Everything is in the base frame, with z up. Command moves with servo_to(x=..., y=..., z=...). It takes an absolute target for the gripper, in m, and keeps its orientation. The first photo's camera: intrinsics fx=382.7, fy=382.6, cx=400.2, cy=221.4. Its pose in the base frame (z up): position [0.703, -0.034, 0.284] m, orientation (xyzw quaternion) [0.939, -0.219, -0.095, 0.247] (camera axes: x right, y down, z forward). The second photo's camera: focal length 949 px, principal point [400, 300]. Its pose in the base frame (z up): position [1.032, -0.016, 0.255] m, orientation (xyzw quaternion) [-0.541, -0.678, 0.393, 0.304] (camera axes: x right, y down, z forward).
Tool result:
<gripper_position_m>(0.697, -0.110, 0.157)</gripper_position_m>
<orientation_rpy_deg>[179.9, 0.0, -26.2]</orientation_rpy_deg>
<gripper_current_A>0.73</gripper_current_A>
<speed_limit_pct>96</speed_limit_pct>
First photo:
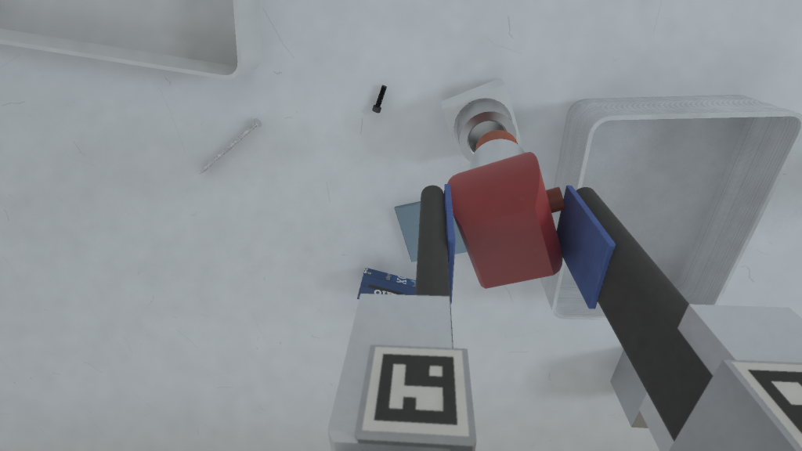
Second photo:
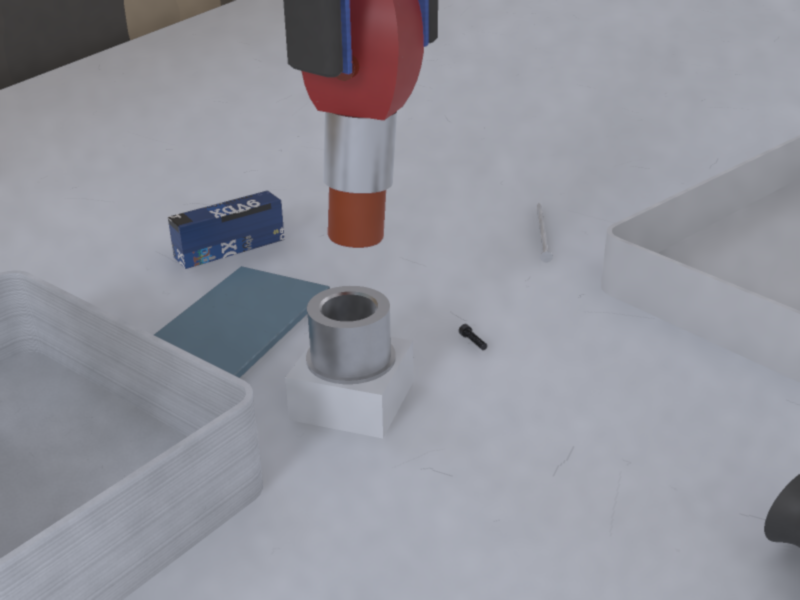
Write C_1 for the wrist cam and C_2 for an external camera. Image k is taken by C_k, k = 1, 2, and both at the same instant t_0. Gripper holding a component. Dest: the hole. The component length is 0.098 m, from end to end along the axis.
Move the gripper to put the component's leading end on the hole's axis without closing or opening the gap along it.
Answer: servo_to(x=0.694, y=-0.115, z=0.157)
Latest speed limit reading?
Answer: 96%
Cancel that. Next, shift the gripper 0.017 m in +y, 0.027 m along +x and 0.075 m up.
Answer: servo_to(x=0.724, y=-0.093, z=0.232)
